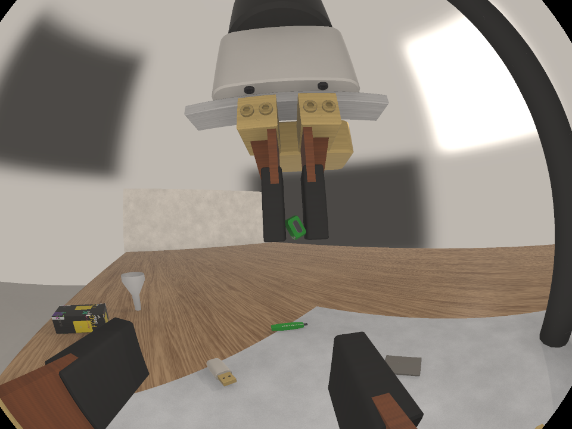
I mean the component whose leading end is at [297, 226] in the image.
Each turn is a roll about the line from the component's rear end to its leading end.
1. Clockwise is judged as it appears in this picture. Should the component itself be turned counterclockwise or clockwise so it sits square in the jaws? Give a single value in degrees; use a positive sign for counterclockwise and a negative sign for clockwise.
-26

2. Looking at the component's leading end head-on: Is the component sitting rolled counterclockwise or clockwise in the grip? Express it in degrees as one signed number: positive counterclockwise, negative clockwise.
26
